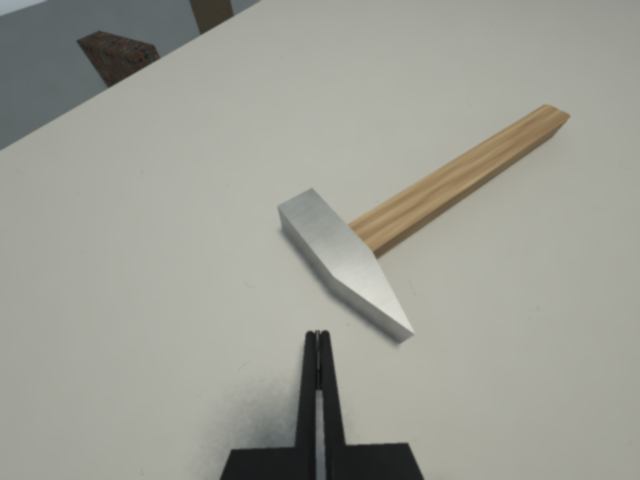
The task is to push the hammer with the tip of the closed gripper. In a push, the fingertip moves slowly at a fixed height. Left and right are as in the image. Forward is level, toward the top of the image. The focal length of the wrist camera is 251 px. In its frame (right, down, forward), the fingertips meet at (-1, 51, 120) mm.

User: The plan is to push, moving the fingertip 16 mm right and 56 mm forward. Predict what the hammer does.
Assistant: It slides along with almost no turn.
